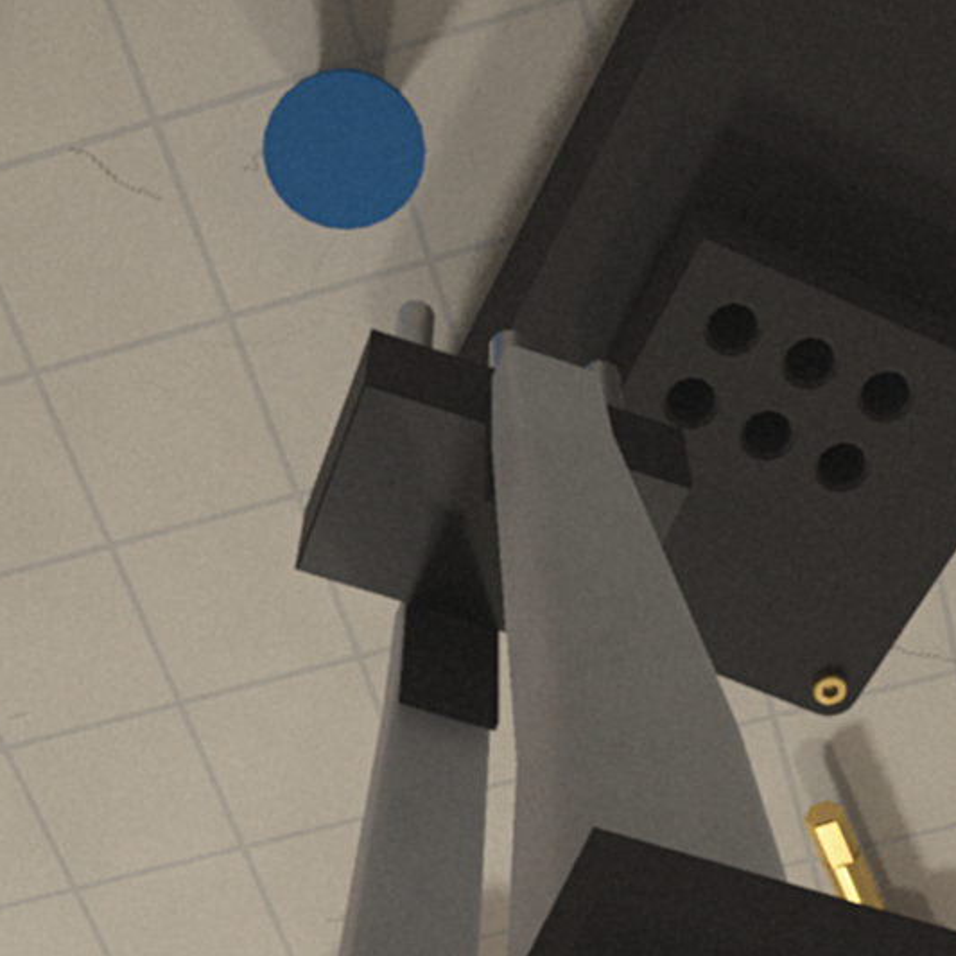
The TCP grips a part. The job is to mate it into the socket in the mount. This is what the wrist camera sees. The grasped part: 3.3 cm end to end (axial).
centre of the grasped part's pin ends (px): x=491, y=388
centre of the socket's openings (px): x=789, y=398
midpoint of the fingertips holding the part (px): x=492, y=504
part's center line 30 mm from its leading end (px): x=490, y=517
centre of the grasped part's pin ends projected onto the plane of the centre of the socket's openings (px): x=488, y=317
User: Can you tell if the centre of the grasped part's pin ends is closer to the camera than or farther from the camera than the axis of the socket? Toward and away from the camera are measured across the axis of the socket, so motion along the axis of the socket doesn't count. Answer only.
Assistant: closer
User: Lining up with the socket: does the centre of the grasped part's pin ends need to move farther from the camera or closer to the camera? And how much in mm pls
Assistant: farther, 22.1 mm
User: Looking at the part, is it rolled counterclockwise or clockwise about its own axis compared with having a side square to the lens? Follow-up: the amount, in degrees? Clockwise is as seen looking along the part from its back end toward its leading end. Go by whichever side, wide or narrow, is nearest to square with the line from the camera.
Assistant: clockwise, 19°
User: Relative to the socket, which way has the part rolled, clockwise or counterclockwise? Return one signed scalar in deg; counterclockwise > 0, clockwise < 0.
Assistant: 5
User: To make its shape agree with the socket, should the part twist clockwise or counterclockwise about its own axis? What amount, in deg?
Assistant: clockwise, 5°
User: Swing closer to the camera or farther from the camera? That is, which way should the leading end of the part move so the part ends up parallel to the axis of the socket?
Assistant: farther
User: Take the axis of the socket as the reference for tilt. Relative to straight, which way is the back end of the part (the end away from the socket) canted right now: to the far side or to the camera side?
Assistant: Far side
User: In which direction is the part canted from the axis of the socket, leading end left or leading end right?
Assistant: right
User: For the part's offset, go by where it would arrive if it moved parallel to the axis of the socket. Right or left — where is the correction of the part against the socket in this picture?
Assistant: Right
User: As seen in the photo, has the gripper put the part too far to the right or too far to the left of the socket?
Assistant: It has put it too far to the left.
